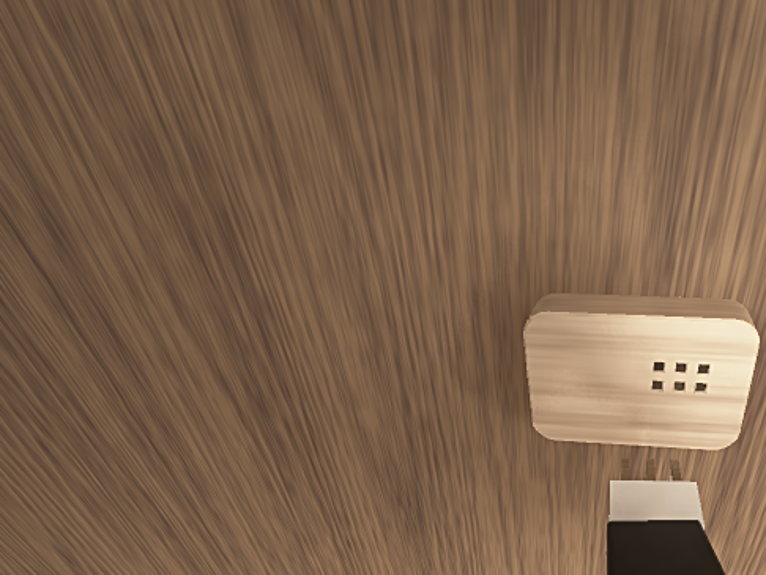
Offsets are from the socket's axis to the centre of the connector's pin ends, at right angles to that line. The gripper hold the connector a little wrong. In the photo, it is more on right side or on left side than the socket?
Left side
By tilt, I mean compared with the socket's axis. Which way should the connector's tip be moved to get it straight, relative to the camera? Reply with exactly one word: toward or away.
away
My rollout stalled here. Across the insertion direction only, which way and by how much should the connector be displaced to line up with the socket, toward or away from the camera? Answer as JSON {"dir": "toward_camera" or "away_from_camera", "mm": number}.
{"dir": "toward_camera", "mm": 10.2}
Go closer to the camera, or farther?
Closer.
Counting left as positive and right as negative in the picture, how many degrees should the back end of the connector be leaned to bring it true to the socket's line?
3°
